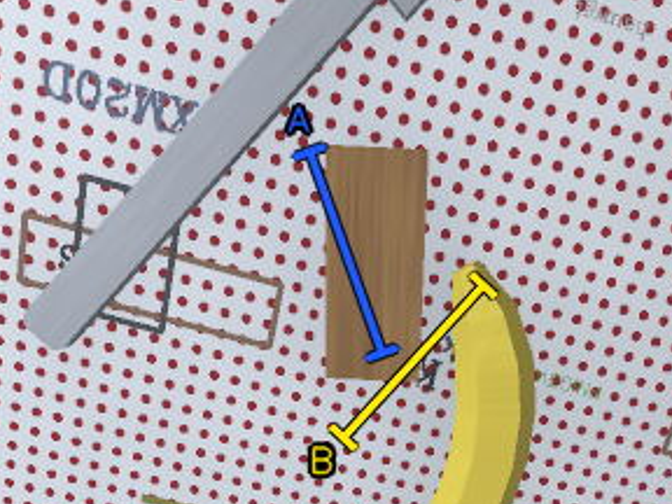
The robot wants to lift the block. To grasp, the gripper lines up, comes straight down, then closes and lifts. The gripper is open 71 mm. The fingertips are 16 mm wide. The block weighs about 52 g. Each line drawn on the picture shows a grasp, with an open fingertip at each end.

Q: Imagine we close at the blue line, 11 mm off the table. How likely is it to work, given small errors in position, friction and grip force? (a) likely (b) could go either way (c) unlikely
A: c
